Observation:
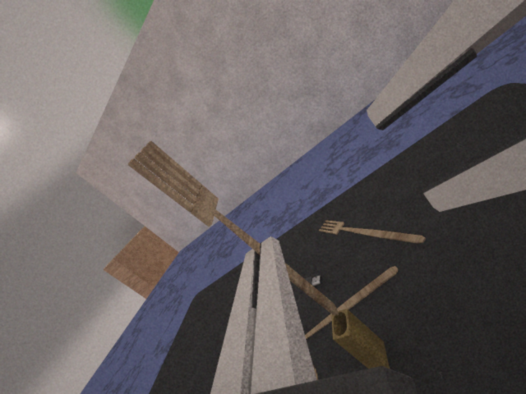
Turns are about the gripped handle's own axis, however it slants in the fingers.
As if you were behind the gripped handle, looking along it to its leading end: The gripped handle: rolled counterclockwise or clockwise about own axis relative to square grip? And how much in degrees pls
Counterclockwise, 5°
